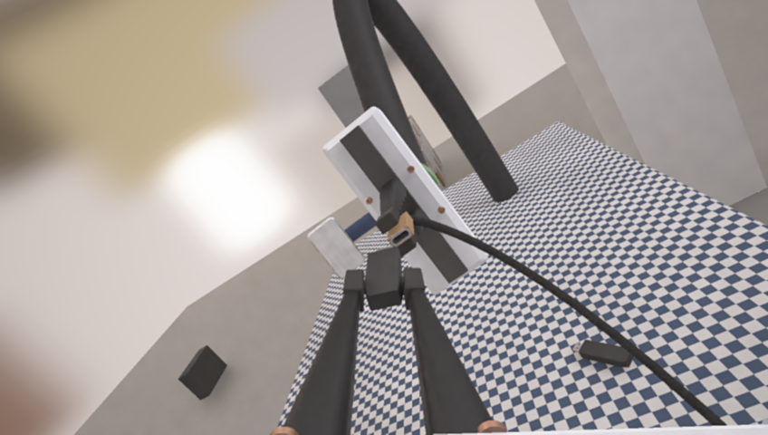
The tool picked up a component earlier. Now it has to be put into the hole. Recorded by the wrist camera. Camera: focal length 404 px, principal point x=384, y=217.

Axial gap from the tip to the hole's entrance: 1.1 mm
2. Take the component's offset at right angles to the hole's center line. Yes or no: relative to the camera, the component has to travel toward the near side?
Yes
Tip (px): x=384, y=249
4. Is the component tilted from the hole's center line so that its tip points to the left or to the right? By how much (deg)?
2° left
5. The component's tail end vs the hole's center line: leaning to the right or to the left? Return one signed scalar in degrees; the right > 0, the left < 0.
+2
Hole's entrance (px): x=400, y=237
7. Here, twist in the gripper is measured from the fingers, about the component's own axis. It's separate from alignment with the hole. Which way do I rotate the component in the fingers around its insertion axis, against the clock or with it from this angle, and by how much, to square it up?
With the clock, 13°
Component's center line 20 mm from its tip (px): x=384, y=270
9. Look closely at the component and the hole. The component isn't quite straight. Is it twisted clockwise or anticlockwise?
clockwise
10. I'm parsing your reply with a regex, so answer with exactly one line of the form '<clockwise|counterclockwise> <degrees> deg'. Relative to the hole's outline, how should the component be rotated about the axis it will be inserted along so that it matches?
counterclockwise 23 deg
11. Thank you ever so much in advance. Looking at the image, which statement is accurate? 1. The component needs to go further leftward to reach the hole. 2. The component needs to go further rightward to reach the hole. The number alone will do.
2
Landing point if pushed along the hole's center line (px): x=384, y=248
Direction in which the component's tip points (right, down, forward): [0.01, -0.35, 0.94]
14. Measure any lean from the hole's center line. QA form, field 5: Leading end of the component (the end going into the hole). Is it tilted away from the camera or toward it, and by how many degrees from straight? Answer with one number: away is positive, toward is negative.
-5°
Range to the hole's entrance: 18.2 cm
